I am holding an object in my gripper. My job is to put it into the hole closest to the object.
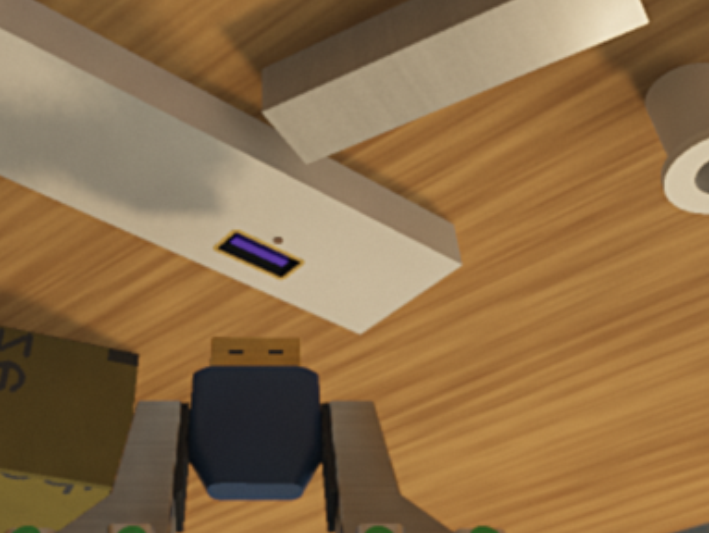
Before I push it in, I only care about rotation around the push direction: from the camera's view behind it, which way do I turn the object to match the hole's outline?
Clockwise
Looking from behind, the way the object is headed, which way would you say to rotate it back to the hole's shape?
Clockwise.
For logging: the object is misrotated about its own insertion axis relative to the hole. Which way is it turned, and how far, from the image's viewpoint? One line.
counterclockwise 37 degrees
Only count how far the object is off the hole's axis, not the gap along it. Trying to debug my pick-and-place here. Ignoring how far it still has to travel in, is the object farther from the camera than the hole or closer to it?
Farther
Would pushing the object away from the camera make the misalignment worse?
Yes
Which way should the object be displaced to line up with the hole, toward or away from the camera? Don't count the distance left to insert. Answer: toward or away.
toward
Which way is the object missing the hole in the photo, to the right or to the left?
It's missing it to the left.
